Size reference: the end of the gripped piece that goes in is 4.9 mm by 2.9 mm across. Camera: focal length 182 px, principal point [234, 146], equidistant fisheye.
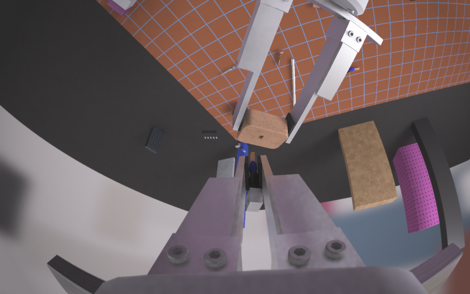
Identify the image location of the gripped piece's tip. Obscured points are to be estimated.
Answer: [252, 153]

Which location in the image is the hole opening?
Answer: [260, 137]

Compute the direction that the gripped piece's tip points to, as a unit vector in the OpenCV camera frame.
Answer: [0.04, -0.68, 0.73]

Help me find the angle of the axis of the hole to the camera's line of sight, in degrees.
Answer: 58.2°

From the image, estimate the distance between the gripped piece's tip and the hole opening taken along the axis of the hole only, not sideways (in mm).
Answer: 13 mm

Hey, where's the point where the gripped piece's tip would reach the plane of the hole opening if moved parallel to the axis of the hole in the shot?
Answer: [253, 139]

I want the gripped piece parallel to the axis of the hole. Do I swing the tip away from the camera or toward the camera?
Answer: toward

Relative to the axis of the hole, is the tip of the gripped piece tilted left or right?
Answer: left

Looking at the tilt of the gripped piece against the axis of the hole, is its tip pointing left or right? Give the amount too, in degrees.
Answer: left, 4.6°

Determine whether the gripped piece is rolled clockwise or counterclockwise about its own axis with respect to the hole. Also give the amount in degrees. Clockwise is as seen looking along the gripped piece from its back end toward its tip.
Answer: Hard to tell from this view: somewhere between 29.0° clockwise and 43.0° counterclockwise. A closer look or another angle would help.

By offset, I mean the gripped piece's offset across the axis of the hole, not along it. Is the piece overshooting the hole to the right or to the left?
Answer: left

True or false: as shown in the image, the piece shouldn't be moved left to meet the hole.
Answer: True
